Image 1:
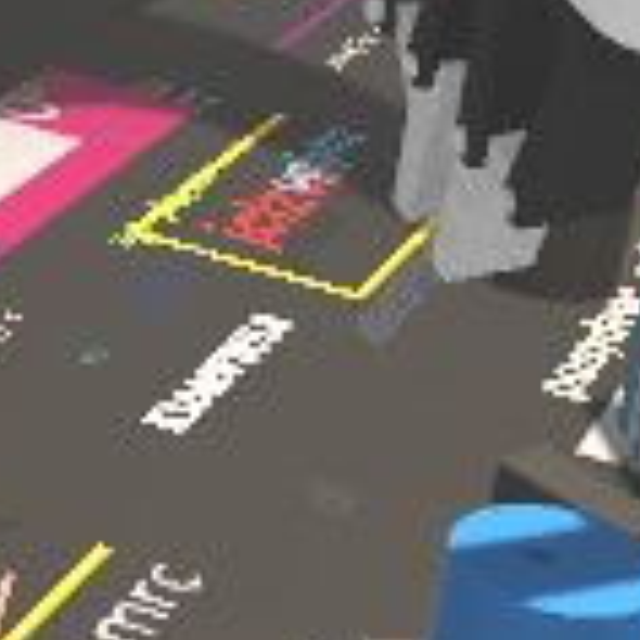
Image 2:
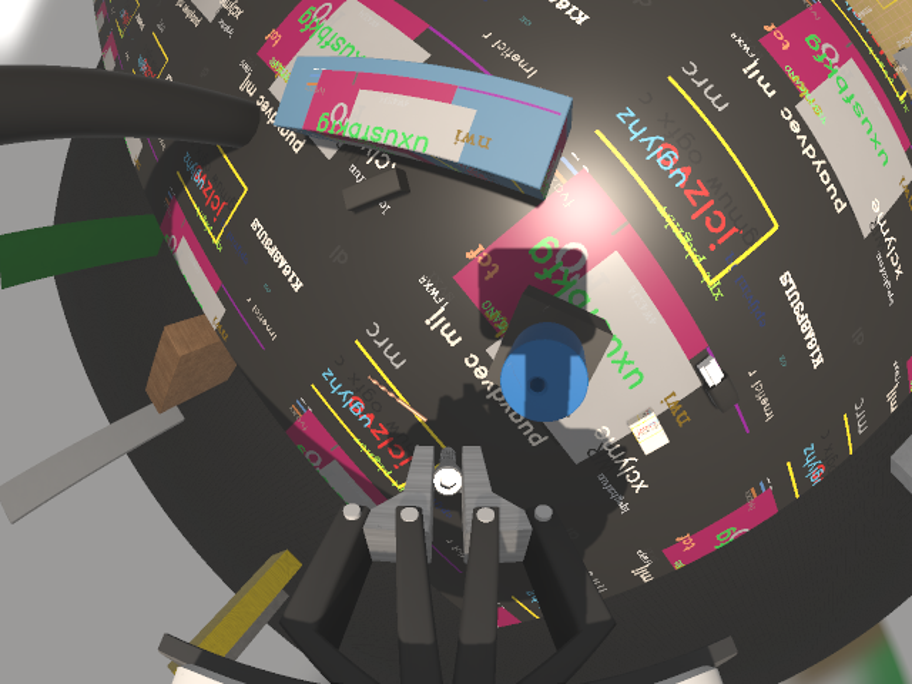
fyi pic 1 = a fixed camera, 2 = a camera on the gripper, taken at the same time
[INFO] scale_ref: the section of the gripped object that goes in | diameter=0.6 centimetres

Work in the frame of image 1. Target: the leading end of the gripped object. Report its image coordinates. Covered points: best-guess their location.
(370, 332)

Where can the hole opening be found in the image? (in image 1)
(541, 550)

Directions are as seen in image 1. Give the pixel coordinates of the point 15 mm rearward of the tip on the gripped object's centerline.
(423, 269)

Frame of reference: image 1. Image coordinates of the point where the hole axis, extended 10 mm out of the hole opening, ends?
(552, 498)

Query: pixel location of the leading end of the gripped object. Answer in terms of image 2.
(448, 453)

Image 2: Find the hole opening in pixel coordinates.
(537, 386)

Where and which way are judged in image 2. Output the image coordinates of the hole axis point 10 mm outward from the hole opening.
(535, 395)

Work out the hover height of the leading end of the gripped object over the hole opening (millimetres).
28 mm

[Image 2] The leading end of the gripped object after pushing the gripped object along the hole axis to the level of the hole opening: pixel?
(466, 421)

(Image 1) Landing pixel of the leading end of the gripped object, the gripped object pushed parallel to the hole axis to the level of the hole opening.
(344, 478)

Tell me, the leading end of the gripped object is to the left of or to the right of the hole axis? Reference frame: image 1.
Left

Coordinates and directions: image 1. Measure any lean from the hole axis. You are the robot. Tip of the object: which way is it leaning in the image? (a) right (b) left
b

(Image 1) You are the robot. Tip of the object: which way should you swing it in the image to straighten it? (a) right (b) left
a

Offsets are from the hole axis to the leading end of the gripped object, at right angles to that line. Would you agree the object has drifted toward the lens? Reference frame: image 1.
No

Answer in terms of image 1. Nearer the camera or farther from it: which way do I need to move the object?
Nearer the camera.

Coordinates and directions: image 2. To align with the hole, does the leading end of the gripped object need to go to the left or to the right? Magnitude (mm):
Right, 24 mm

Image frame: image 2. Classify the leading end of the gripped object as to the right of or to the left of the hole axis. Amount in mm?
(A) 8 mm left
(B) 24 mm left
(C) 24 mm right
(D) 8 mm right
B
